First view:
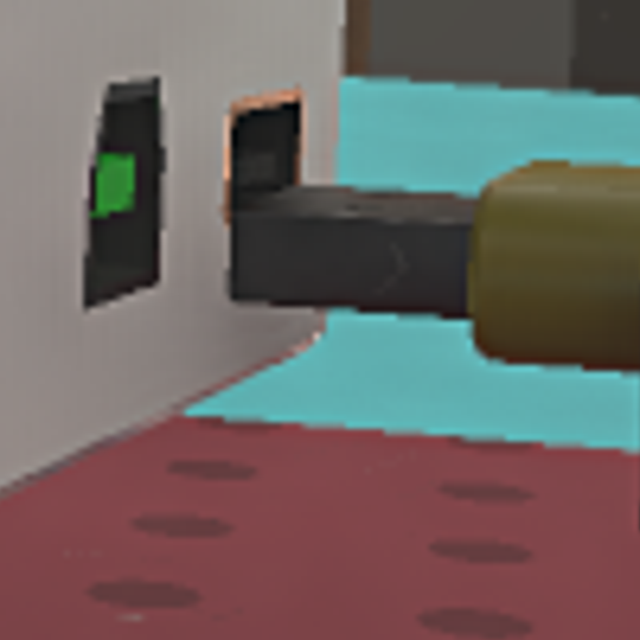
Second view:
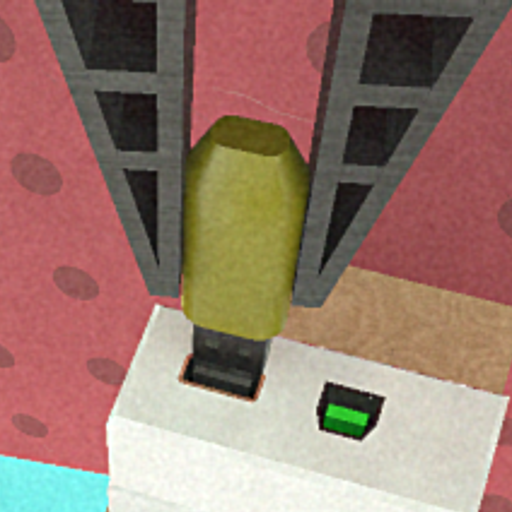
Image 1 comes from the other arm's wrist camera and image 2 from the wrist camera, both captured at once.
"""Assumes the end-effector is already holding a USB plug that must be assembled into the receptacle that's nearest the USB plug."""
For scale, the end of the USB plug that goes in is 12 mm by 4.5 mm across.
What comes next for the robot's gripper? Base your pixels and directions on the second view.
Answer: Shift the USB plug 1.1 mm left and 4.1 mm to the near side. Then push it straight in.
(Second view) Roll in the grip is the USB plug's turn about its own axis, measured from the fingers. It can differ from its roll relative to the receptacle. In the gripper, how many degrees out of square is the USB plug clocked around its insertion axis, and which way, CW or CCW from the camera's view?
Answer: 12° CW
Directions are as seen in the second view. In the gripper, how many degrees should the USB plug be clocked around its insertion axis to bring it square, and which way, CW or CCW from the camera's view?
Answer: 12° CCW
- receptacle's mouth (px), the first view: (265, 154)
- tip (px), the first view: (263, 240)
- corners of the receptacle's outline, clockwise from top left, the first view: (231, 113), (301, 99), (296, 192), (225, 213)
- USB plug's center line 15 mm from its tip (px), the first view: (564, 261)
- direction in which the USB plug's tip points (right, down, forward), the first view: [-0.95, -0.01, 0.32]
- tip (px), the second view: (230, 356)
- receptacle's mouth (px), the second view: (221, 377)
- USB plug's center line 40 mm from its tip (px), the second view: (246, 182)
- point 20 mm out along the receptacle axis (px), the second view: (228, 299)
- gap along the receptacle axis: 0.2 mm
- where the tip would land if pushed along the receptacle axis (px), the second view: (230, 357)
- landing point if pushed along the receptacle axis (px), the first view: (259, 240)
